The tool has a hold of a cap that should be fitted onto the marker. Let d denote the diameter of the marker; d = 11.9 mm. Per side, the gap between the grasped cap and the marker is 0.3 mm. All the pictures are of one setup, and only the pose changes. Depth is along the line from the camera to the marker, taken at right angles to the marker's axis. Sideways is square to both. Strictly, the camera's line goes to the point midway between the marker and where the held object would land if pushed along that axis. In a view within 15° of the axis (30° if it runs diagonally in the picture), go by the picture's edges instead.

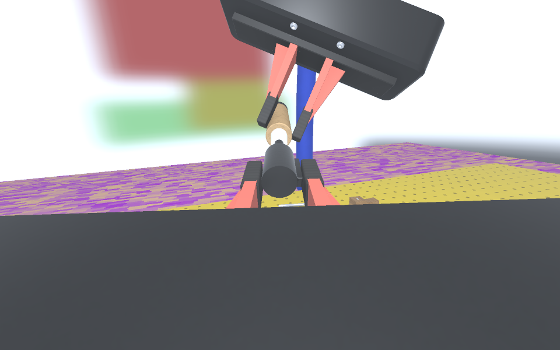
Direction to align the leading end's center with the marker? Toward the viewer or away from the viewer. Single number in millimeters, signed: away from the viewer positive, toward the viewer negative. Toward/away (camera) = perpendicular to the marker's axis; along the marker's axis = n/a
0.0
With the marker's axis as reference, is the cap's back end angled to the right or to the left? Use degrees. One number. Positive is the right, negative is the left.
0
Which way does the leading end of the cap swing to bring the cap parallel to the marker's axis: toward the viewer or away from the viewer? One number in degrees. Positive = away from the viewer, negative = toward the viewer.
0
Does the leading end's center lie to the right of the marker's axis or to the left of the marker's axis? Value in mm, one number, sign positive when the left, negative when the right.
0.0
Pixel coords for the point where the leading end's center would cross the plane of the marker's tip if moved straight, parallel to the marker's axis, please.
[279, 149]

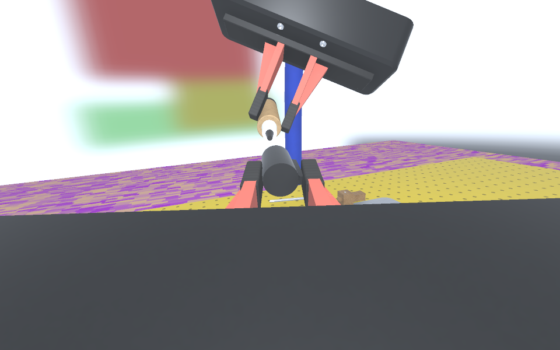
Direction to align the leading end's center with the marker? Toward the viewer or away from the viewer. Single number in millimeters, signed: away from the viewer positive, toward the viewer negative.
-3.4
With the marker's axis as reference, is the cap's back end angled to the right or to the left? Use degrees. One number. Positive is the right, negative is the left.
2
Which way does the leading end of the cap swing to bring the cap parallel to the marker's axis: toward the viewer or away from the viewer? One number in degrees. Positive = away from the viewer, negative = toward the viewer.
-4
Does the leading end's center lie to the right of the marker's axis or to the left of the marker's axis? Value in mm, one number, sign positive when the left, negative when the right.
-2.6
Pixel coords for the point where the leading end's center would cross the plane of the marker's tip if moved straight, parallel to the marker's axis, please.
[274, 142]

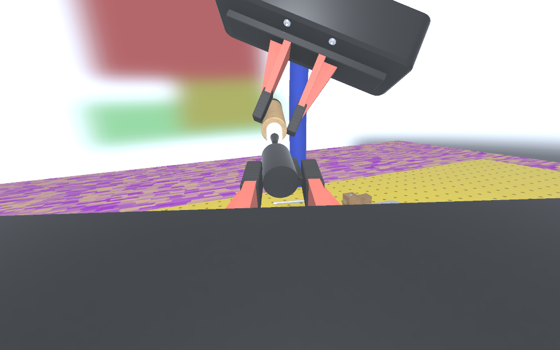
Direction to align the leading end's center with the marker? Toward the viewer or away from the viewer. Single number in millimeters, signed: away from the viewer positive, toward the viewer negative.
-2.4
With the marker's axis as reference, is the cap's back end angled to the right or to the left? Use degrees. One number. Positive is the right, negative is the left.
3
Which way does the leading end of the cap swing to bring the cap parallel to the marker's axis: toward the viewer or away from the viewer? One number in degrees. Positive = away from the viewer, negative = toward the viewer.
0
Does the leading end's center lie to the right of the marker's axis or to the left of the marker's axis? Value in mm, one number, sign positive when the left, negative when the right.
-0.1
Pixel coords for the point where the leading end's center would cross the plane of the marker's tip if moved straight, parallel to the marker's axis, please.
[275, 146]

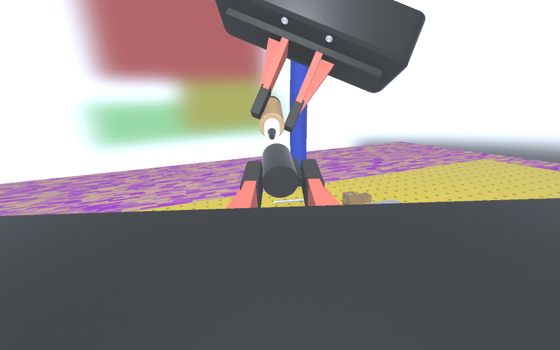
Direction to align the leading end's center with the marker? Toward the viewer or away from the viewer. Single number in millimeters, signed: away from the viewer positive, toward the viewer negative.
-4.8
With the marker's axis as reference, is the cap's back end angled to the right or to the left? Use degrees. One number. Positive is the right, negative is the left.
2
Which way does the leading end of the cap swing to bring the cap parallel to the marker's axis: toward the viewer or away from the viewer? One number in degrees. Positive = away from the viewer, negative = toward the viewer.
0
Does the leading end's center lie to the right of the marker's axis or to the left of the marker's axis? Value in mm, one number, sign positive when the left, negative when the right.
-2.5
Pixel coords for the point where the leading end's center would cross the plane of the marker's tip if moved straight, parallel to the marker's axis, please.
[275, 144]

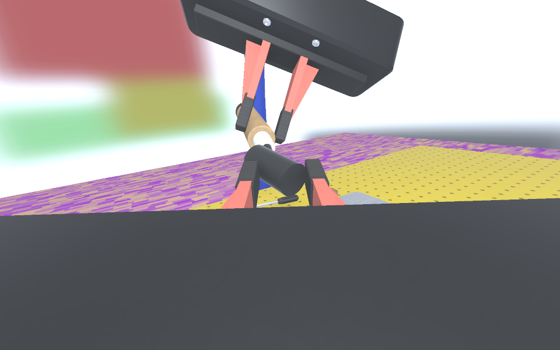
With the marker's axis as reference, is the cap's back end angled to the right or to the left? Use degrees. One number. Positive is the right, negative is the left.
23
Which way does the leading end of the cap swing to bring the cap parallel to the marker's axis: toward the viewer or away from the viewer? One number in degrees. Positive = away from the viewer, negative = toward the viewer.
11
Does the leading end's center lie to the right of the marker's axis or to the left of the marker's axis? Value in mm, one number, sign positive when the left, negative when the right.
8.3
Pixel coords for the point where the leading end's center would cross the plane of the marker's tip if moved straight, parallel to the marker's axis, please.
[255, 156]

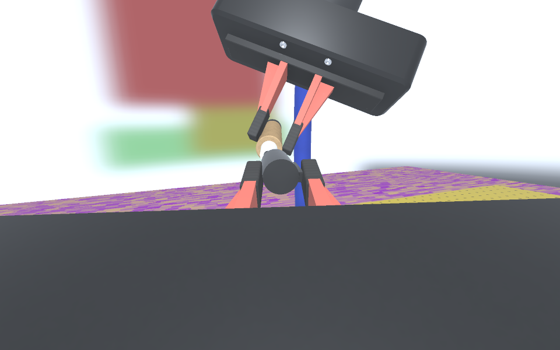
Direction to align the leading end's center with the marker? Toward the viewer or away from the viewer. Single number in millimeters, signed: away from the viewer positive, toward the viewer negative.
1.1
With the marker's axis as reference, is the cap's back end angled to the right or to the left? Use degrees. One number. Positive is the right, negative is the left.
5
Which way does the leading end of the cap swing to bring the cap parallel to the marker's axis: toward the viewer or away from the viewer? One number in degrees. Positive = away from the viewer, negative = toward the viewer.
-7
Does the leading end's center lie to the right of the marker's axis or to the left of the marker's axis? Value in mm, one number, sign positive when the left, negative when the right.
-4.9
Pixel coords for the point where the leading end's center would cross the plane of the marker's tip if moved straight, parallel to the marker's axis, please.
[275, 159]

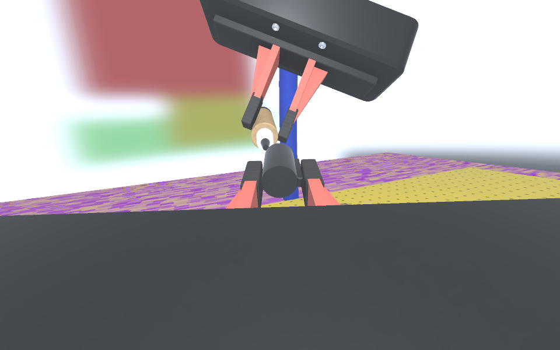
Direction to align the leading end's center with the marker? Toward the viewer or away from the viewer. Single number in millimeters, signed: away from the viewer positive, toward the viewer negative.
-4.2
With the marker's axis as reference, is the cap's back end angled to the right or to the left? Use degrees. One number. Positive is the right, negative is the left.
-5
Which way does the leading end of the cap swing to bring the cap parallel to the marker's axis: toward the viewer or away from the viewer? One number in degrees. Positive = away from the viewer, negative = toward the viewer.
3
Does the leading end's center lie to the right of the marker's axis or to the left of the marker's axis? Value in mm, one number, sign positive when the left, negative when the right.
-6.8
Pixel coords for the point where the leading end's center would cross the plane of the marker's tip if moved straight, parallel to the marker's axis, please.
[278, 152]

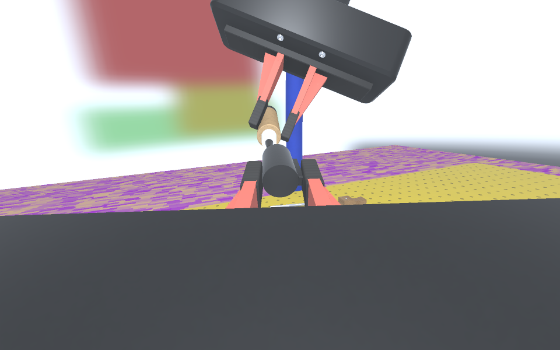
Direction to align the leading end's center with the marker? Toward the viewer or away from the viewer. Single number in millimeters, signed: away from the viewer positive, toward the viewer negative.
3.1
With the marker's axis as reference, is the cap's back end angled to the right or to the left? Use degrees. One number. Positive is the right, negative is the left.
1
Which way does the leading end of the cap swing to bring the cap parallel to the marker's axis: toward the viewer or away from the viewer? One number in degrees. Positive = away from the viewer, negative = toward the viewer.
-1
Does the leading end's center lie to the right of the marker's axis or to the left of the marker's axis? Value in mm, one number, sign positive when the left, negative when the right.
-4.2
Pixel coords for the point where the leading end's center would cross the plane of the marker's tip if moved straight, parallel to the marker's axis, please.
[275, 143]
